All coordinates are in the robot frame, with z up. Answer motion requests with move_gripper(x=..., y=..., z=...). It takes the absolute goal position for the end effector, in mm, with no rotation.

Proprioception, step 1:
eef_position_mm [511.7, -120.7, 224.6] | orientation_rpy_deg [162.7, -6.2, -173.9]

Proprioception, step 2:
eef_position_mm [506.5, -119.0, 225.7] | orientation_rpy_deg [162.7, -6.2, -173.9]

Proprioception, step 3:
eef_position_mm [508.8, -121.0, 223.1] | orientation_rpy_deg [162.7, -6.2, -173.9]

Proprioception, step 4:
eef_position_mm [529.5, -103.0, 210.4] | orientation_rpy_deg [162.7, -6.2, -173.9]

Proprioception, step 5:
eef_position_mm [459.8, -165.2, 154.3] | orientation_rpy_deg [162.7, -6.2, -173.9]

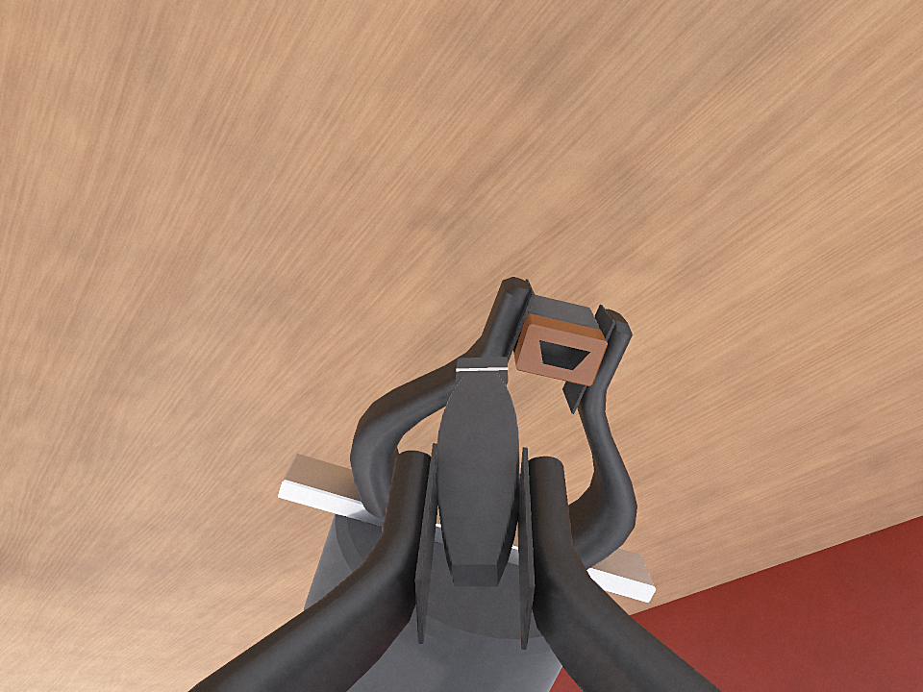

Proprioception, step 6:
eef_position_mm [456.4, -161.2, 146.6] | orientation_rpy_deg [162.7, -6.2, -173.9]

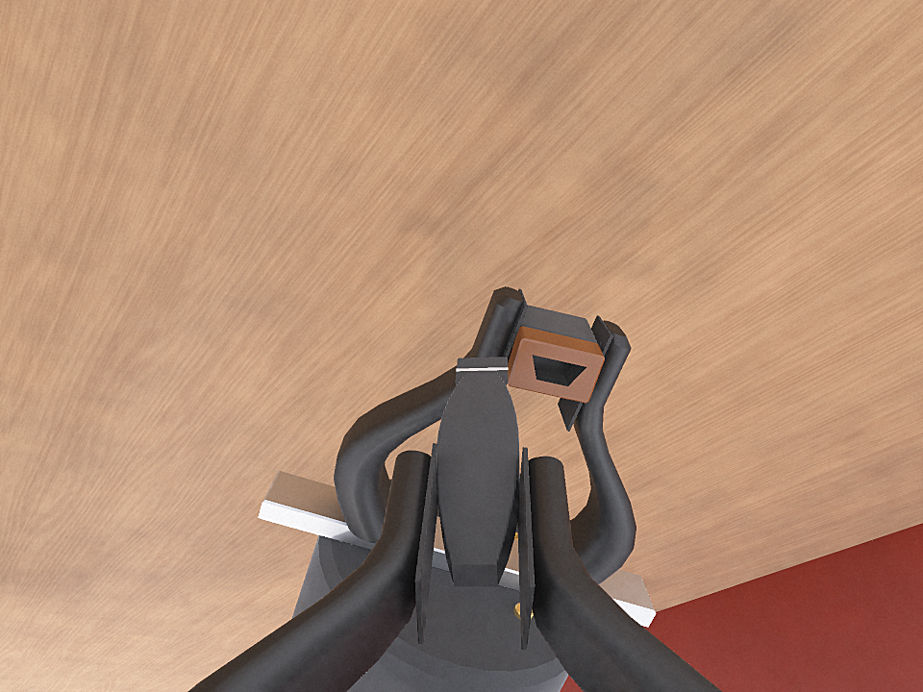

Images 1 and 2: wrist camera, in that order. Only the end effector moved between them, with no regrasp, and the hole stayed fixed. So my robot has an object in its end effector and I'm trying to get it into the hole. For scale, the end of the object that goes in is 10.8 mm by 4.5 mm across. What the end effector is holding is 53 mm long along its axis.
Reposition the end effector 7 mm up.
move_gripper(x=456.4, y=-161.2, z=153.6)
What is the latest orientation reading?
[162.7, -6.2, -173.9]
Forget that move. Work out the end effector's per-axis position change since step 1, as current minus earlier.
[-55.3, -40.5, -78.0]
